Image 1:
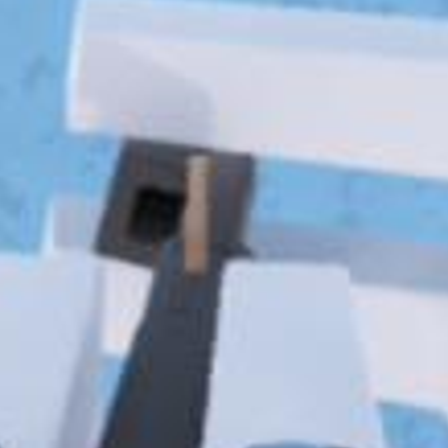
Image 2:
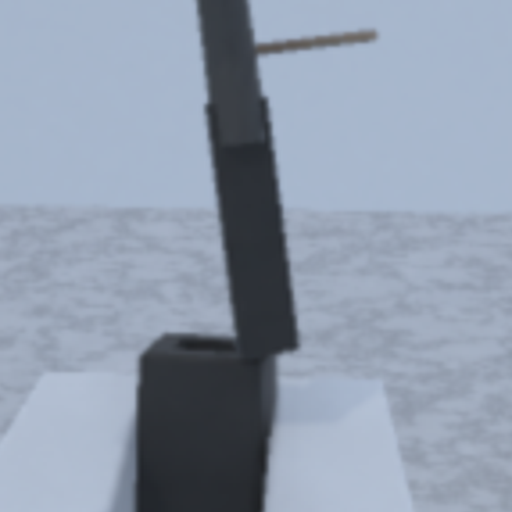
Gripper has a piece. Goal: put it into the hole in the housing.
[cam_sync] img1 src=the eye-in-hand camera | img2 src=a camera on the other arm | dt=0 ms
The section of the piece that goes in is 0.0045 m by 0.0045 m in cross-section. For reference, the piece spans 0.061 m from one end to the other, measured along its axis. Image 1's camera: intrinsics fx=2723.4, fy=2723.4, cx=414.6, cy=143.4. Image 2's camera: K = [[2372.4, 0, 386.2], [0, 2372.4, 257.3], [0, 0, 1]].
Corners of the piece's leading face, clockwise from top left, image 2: x=235, y=352, x=295, y=344, x=301, y=351, x=240, y=359
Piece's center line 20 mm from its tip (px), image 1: x=199, y=282
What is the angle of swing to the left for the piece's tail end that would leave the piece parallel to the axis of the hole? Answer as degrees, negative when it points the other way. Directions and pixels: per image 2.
-9
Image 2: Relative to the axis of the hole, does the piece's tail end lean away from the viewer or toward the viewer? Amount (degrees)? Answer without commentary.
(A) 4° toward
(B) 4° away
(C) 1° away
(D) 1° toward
B
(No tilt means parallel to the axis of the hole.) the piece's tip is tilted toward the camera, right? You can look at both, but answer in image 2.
yes
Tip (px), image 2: x=268, y=351
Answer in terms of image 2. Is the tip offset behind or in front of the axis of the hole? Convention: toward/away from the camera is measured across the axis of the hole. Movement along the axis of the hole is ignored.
In front
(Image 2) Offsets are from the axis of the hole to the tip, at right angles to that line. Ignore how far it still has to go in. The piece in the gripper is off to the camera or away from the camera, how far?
To the camera, 5.1 mm.
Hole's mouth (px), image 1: x=160, y=217
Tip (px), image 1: x=229, y=175
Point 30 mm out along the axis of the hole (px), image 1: x=136, y=331
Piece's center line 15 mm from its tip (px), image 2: x=241, y=147
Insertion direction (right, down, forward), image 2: [-0.04, 0.99, 0.15]
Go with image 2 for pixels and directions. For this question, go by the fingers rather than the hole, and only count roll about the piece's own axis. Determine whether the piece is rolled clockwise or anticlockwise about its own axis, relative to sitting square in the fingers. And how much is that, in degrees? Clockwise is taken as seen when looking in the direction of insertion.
0°
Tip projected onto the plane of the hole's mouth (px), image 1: x=229, y=173
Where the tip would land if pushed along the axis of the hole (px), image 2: x=268, y=359
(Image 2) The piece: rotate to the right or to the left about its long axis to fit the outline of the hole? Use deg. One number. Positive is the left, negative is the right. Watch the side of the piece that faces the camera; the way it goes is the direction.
14
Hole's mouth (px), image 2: x=209, y=344
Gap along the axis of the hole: 0.6 mm
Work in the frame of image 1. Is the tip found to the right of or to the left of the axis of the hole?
Right
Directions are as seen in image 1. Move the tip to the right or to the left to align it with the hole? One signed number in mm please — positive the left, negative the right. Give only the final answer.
4.9
